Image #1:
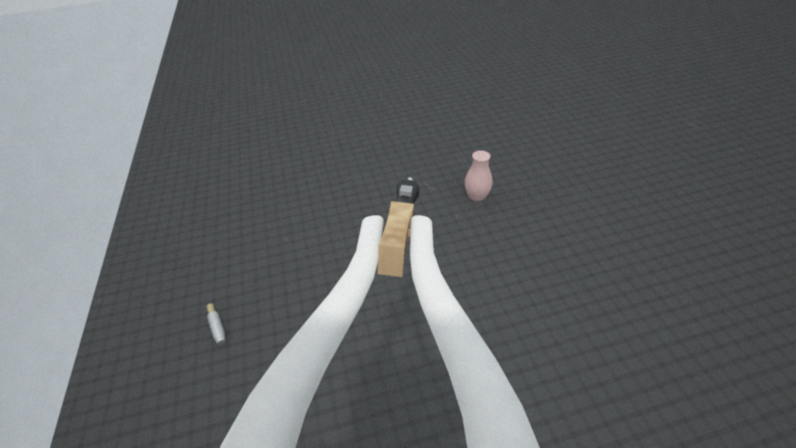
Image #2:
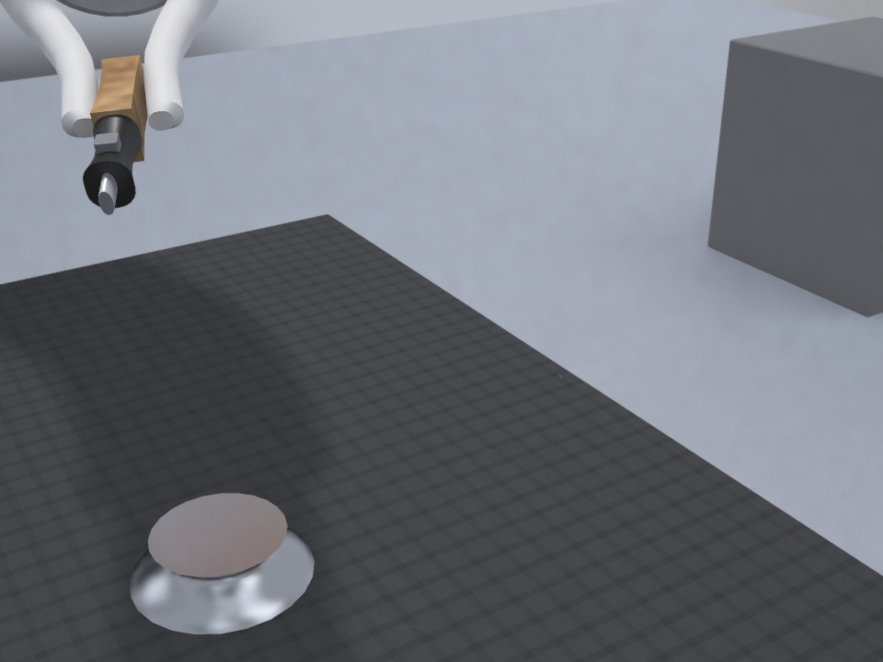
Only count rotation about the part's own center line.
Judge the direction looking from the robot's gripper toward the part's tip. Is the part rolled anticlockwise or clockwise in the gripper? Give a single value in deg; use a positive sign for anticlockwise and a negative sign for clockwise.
-4
